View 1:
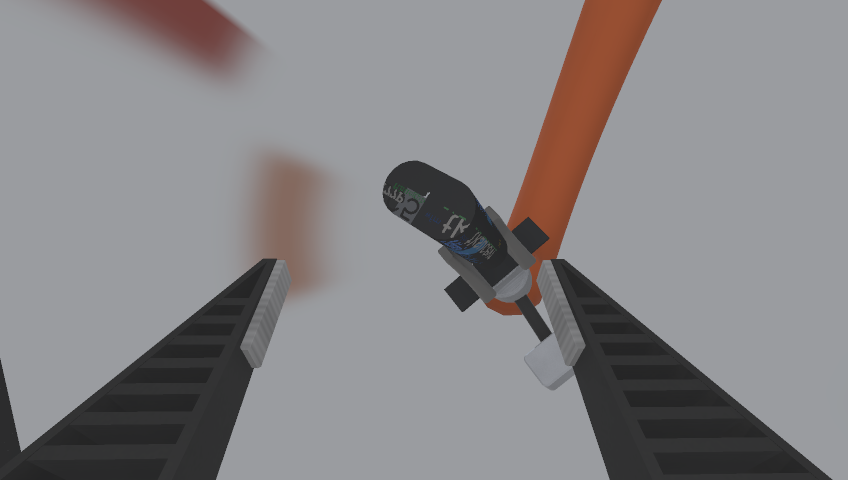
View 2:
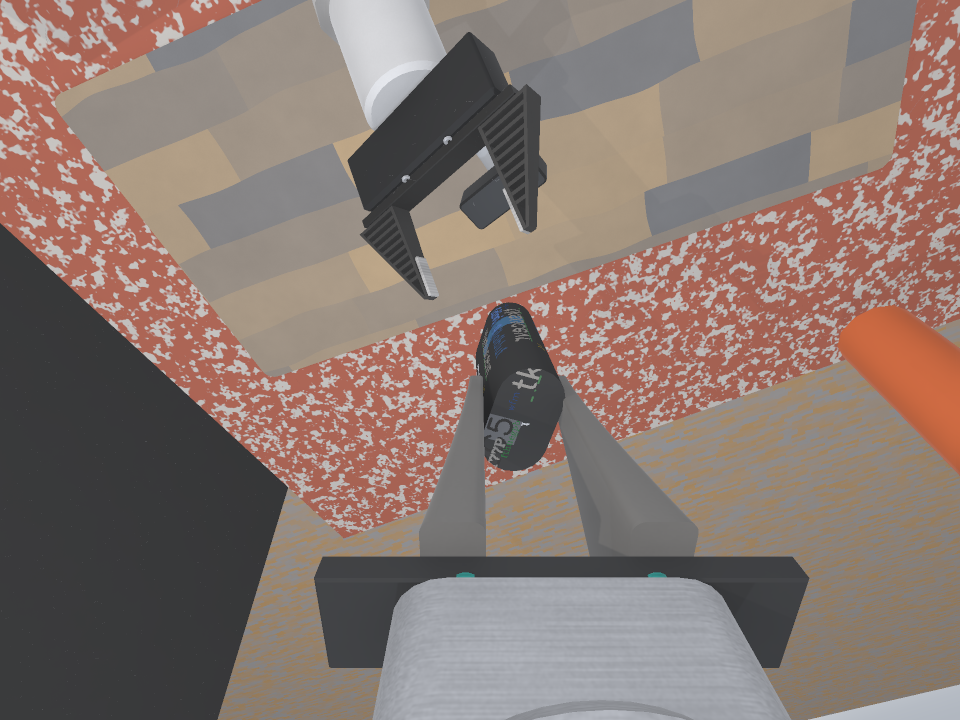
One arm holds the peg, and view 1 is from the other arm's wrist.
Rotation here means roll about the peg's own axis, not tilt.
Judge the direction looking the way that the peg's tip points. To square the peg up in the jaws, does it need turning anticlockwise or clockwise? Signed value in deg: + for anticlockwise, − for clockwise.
17

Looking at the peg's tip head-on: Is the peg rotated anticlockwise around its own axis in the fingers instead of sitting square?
yes

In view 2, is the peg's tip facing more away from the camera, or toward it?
away

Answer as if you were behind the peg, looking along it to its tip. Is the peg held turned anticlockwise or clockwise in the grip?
clockwise
